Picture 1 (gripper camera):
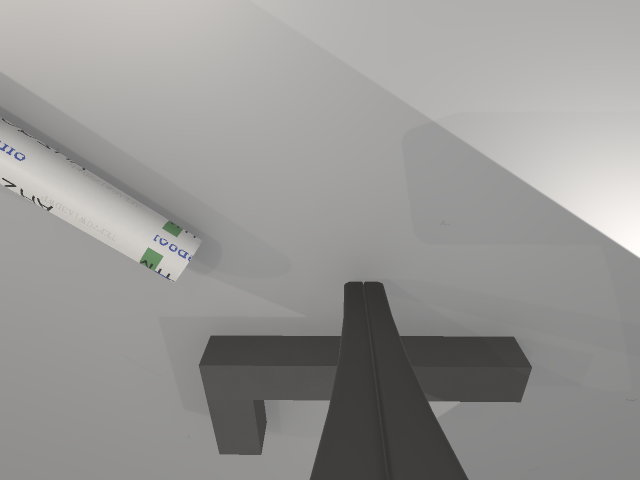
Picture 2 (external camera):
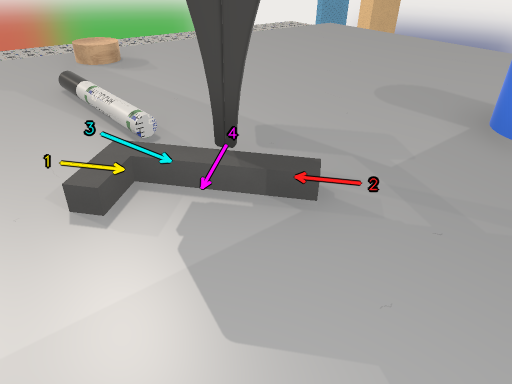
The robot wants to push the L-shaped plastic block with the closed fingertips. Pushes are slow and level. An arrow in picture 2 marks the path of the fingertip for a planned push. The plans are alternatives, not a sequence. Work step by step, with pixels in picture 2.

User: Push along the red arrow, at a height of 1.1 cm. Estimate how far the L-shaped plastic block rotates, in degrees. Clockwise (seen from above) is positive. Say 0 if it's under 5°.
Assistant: Center of mass: (187, 171)
Path: (359, 183) to (296, 176)
Looking along the push, its line passes 0.1 cm right of the center of mass.
That leaves almost no lever to turn it.
Answer: 0

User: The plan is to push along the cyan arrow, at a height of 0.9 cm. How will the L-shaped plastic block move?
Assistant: Center of mass: (187, 171)
Path: (102, 133) to (169, 160)
Looking along the push, its line passes 0.1 cm left of the center of mass.
The fingertip meets that side 64° from head-on, so it slides along it, and the force ends up right of the center of mass.
That turns it counterclockwise.
Answer: It slides, and turns counterclockwise by about 10° (seen from above).
